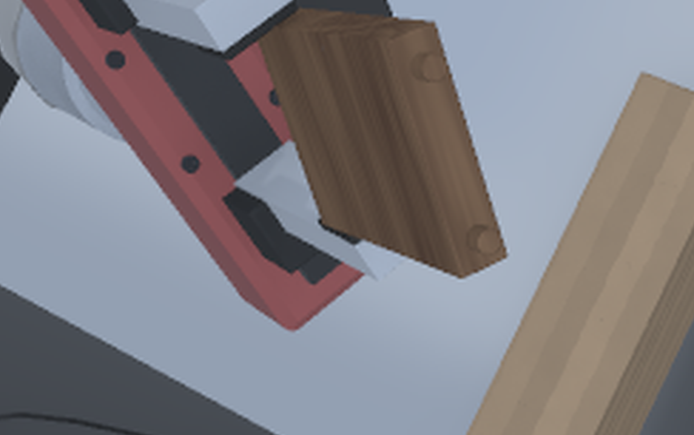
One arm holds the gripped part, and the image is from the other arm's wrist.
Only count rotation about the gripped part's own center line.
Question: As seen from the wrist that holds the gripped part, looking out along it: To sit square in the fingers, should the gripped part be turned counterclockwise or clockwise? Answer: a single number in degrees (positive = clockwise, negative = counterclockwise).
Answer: 15

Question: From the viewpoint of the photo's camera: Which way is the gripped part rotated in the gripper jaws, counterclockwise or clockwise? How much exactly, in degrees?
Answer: clockwise, 15 deg

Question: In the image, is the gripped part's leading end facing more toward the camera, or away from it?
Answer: toward

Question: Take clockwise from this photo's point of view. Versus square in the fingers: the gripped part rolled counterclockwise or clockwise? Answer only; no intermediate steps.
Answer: clockwise
